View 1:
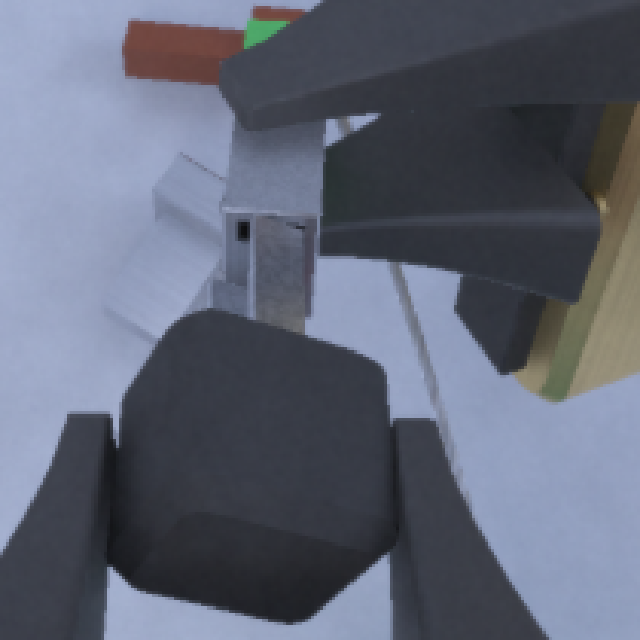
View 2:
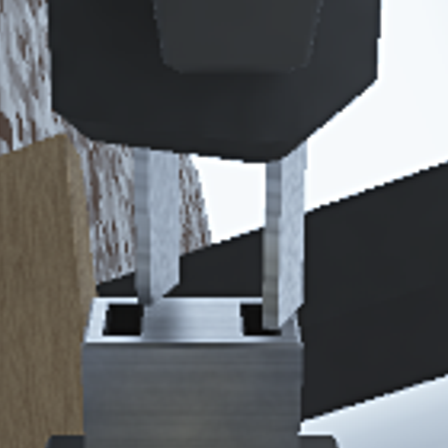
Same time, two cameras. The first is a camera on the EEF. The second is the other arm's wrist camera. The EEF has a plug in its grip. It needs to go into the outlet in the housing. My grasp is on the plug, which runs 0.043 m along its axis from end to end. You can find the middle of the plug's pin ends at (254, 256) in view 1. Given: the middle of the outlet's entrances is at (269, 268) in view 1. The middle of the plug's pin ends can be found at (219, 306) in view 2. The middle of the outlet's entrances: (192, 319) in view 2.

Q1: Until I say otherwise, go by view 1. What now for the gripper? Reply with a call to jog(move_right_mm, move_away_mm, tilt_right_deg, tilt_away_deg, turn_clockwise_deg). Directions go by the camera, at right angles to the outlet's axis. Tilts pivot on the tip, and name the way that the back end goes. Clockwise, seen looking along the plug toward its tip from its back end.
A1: jog(2.1, 2.5, -4, 0, -25)

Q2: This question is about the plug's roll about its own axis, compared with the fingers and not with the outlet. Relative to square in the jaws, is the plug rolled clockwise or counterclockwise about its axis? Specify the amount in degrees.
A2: clockwise, 25°

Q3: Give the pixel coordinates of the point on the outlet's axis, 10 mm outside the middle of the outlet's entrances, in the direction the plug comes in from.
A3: (263, 329)

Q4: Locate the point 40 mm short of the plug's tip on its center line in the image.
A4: (249, 544)

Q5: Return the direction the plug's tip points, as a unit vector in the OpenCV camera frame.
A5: [0.02, -0.77, 0.64]

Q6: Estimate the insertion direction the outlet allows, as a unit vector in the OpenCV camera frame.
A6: [0.08, -0.76, 0.64]

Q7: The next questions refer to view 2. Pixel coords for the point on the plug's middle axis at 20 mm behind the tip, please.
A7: (220, 101)

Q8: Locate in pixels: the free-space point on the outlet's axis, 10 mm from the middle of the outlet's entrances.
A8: (192, 216)

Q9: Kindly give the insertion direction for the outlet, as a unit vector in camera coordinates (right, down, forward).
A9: [0.00, 0.94, 0.35]

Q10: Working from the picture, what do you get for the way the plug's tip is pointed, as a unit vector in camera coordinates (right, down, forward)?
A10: [0.00, 0.91, 0.41]

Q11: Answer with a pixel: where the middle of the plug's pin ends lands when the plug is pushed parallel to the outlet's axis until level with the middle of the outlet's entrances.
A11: (219, 311)

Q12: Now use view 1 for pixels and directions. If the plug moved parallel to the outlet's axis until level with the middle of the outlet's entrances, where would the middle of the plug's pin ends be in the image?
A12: (254, 253)
